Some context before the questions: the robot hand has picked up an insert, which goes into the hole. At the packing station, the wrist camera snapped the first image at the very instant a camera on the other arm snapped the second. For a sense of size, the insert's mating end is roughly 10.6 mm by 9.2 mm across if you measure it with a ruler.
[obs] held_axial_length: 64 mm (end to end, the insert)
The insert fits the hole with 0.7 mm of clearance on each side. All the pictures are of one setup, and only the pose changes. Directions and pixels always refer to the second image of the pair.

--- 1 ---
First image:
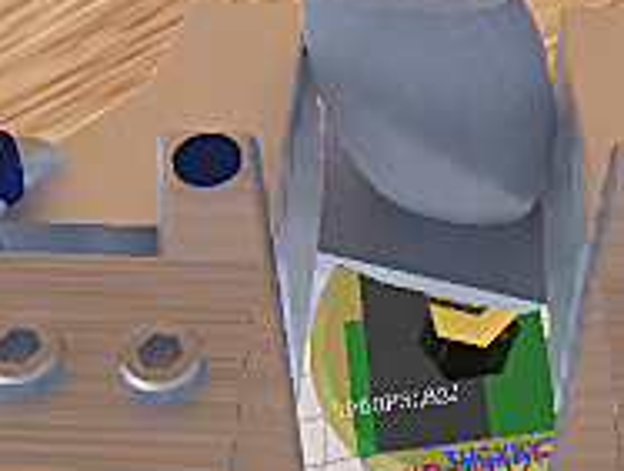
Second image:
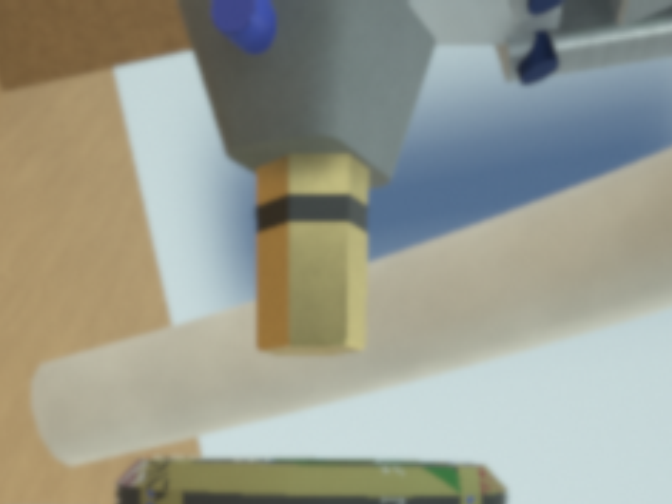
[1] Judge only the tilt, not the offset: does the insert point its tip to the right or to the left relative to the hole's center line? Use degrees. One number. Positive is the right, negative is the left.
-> 1.9

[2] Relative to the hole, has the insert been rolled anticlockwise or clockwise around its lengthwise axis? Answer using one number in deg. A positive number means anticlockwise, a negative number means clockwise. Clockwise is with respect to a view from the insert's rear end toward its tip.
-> -22.2

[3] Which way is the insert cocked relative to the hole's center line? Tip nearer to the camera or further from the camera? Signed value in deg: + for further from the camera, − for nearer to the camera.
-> -2.4

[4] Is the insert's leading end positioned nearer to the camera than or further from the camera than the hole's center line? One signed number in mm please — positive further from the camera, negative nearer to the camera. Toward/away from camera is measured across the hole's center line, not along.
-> 1.5
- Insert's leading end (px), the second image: (311, 351)
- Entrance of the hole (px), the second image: (307, 460)

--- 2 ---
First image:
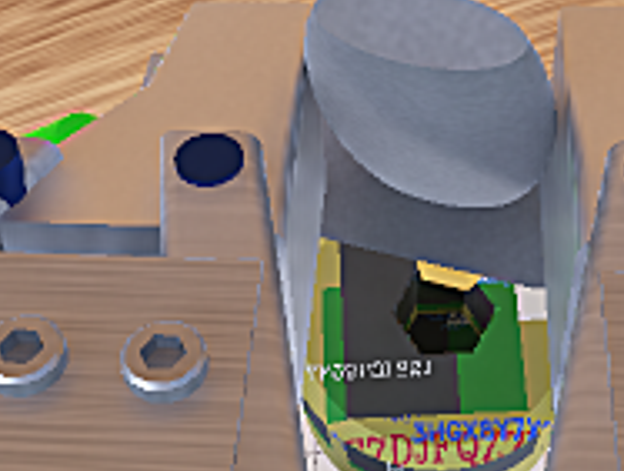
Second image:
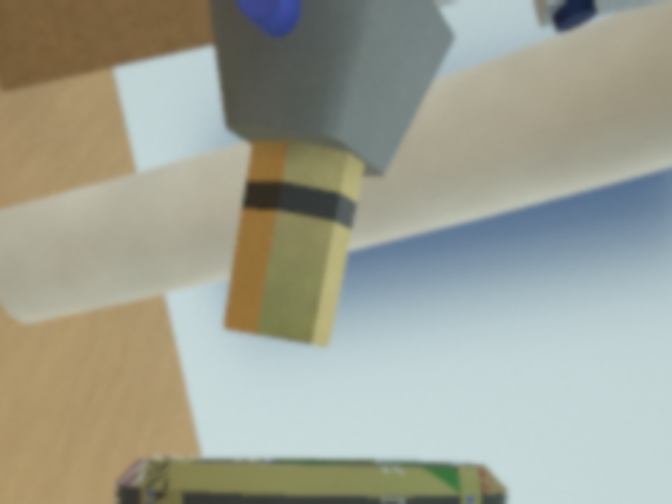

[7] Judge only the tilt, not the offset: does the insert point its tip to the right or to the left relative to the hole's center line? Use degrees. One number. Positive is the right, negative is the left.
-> -8.9

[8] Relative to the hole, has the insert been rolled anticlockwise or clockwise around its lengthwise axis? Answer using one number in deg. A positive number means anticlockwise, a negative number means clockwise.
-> -18.2

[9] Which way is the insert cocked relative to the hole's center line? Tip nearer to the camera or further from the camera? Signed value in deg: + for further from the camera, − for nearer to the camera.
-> 4.6

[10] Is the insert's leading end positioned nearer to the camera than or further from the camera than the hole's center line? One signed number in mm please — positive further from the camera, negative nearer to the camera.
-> 1.3

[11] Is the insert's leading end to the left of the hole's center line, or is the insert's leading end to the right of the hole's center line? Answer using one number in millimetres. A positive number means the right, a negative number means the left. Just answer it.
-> -3.4
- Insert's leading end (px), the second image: (275, 338)
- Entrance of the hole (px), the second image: (307, 460)

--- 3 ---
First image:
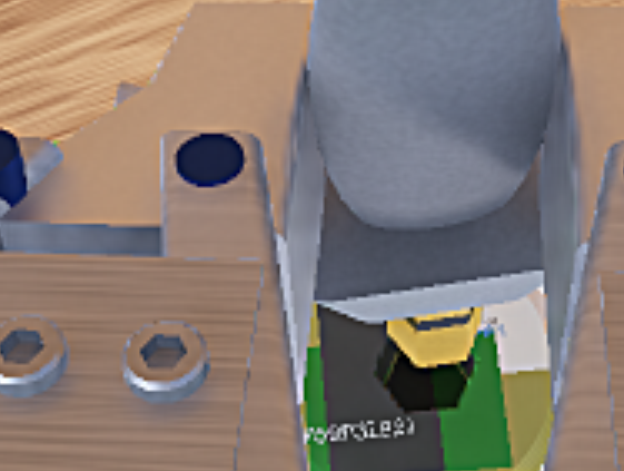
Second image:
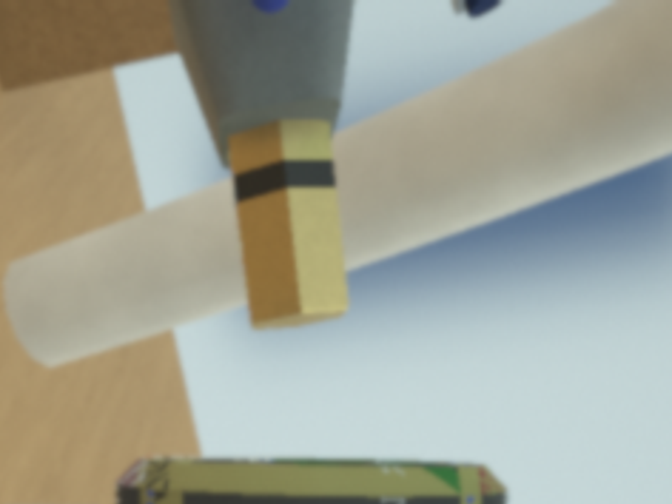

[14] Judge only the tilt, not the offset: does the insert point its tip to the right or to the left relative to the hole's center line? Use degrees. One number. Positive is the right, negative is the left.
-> 8.9

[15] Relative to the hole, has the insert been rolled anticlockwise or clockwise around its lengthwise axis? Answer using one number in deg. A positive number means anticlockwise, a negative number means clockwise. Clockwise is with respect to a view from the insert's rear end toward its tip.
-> 3.6

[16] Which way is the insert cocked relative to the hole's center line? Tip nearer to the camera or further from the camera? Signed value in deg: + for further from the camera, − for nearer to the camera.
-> -1.0

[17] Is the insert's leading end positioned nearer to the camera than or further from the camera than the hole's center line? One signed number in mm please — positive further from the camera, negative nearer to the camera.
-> 1.3

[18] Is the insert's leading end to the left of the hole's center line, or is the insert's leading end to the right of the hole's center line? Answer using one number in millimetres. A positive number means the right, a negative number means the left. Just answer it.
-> -1.3
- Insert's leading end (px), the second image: (298, 320)
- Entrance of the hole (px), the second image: (307, 460)
